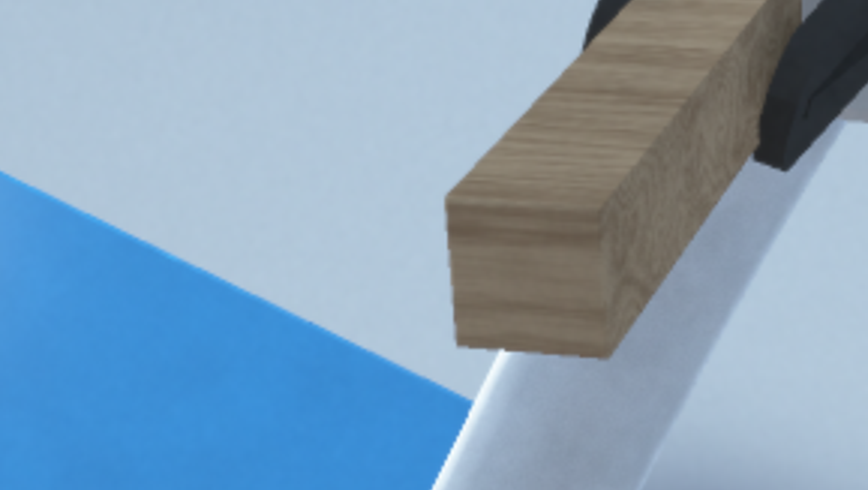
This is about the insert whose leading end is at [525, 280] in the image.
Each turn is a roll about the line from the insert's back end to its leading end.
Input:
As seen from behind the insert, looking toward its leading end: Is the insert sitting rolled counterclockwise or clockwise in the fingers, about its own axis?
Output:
Clockwise

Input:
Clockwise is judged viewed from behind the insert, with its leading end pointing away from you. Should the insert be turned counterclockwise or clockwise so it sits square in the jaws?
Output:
Counterclockwise

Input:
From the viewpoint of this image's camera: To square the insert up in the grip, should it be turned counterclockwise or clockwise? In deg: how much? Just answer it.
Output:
16° clockwise

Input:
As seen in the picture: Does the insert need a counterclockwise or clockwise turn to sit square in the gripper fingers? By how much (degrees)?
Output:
16° clockwise
